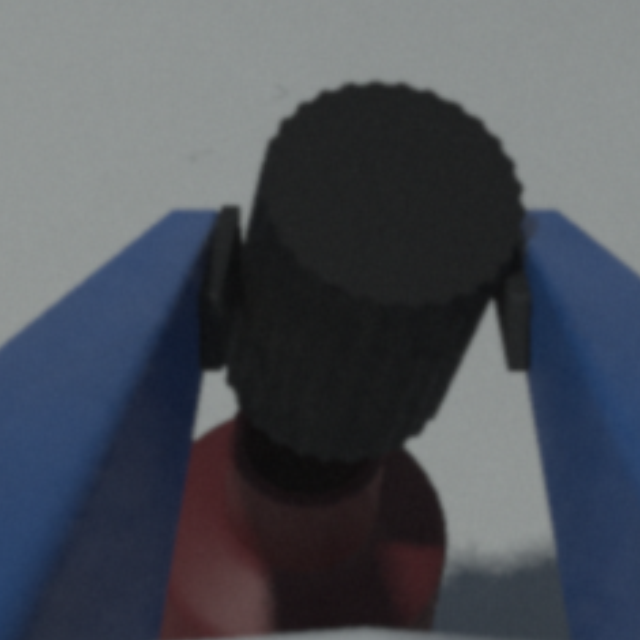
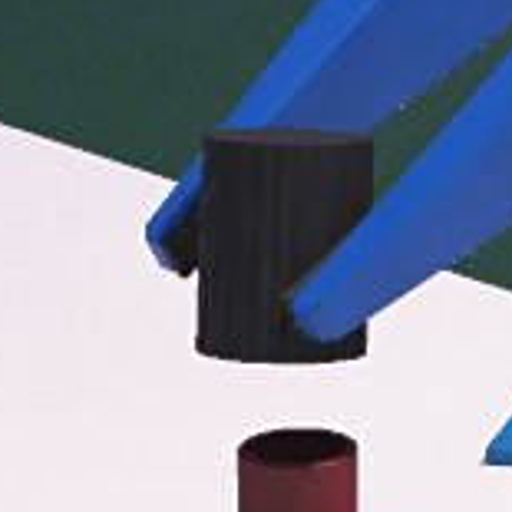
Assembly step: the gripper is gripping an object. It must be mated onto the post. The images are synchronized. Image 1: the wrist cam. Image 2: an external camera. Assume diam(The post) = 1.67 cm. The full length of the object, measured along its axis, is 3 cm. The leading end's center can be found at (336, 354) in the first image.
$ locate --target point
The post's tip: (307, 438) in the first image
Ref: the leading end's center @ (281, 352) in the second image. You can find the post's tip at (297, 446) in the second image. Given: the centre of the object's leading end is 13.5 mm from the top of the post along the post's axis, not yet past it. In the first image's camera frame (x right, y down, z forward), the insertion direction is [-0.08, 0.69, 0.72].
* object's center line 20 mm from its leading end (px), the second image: (286, 208)
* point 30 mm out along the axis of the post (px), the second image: (295, 239)
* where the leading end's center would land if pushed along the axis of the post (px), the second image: (282, 444)
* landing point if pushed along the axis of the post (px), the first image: (327, 432)
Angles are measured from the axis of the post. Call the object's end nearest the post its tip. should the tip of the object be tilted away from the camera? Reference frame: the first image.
no
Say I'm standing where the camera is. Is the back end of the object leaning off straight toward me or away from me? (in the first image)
Toward
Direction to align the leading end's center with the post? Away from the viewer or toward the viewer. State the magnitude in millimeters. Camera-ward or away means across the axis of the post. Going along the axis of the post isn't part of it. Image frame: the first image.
1.0 mm toward
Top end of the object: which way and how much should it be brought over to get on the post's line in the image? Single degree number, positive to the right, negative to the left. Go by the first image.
-6.6°
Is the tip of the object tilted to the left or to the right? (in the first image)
The tip is tilted to the left.
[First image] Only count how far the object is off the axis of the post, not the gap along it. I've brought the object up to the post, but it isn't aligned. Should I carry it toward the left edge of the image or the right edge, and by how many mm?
The left edge, 2.1 mm
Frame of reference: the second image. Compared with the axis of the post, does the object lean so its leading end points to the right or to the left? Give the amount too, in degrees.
2.6° left
